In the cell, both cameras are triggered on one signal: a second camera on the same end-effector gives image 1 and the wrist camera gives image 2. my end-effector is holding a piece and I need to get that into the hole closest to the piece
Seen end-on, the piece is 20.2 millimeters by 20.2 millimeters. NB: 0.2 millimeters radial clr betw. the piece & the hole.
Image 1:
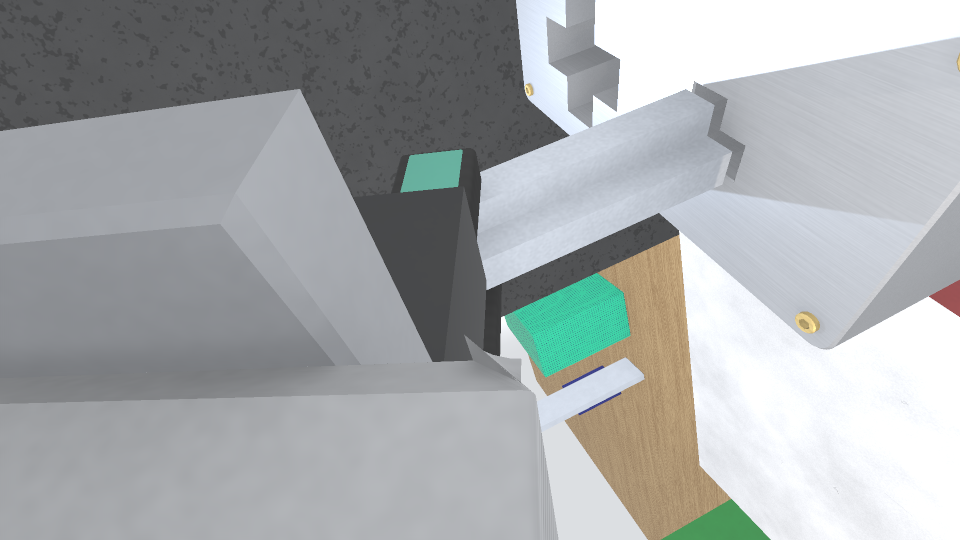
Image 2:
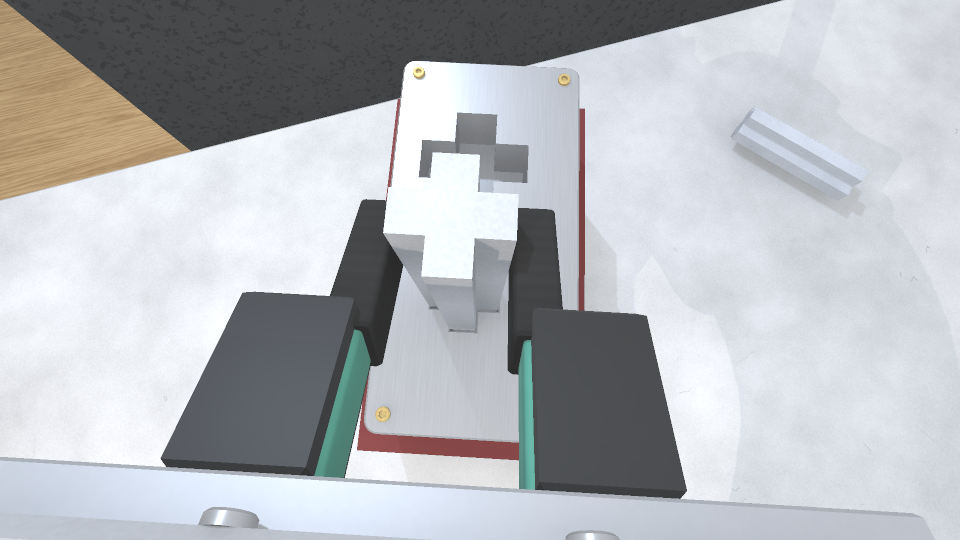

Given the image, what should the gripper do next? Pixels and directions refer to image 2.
It's lined up and straight, so guide it straight in.

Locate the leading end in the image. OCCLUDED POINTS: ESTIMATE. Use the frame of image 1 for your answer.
(689, 143)

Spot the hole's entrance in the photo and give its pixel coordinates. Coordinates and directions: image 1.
(698, 139)

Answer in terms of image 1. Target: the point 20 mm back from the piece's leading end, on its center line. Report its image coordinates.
(604, 179)

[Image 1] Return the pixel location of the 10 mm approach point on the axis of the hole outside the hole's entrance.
(657, 157)

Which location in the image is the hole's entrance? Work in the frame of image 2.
(465, 297)

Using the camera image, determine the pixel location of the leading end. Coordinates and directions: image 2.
(464, 295)

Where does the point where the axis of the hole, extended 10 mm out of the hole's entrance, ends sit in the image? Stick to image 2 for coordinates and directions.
(463, 290)

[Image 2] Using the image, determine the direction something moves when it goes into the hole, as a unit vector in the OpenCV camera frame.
[0.00, 0.24, 0.97]

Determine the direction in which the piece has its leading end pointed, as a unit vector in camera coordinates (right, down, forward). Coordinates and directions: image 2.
[0.00, 0.24, 0.97]

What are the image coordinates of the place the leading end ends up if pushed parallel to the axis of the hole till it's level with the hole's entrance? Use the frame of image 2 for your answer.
(464, 297)

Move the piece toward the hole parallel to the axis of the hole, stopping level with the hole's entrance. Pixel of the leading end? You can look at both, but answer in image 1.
(698, 139)
